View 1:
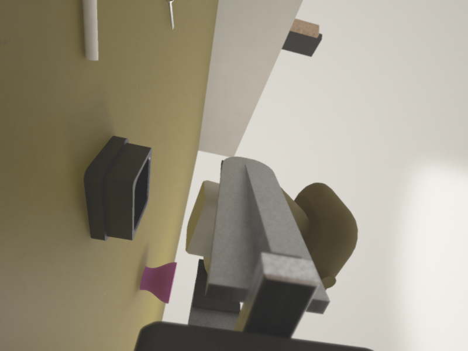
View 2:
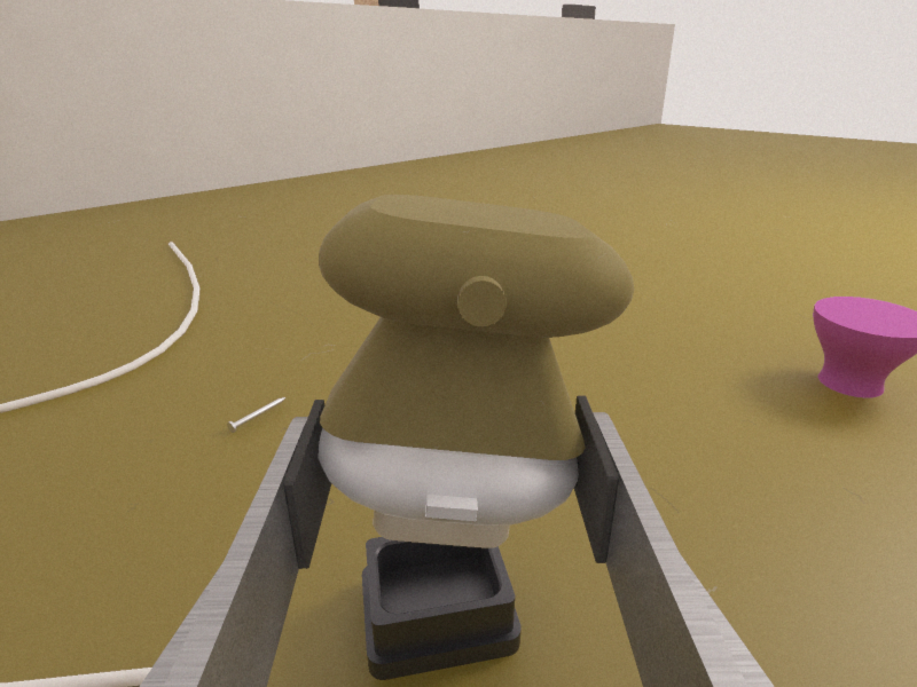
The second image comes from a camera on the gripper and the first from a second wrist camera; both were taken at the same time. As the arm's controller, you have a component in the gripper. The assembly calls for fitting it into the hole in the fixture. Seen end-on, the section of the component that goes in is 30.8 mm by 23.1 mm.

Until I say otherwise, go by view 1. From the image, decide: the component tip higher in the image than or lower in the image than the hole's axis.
lower
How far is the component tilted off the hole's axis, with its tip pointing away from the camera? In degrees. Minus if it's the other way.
-8.8
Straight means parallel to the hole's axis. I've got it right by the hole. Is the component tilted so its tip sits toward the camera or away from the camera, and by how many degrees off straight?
Tip toward the camera, 8.8°
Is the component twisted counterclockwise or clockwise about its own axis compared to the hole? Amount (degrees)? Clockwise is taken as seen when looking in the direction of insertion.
clockwise, 10.2°
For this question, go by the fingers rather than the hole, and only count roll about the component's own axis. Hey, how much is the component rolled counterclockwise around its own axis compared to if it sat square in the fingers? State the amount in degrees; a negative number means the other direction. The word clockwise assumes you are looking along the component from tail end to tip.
0.4
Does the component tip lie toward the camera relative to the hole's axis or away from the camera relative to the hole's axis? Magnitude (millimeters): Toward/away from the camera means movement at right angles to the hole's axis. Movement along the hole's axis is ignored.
toward, 5.2 mm
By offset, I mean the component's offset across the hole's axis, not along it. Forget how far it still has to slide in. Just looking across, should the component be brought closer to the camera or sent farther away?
farther away
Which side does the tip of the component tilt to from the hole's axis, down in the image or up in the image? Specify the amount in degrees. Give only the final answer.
up, 3.0°
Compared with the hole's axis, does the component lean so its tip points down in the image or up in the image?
up
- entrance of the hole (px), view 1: (142, 193)
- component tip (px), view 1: (194, 215)
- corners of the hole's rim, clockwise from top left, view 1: (150, 154), (147, 201), (134, 233), (135, 184)
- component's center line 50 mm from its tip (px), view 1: (288, 237)
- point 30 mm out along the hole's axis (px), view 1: (204, 205)
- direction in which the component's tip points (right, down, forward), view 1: [-0.93, -0.26, -0.26]
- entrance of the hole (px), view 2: (436, 568)
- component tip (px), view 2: (440, 513)
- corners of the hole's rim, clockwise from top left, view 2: (375, 545), (482, 528), (503, 593), (382, 614)
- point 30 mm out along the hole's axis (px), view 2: (433, 480)
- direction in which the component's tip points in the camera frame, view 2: [-0.12, 0.93, 0.35]
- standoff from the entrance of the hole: 26.4 mm
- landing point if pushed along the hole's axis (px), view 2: (442, 590)
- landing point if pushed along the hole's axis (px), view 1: (137, 205)
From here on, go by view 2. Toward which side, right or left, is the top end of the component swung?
right
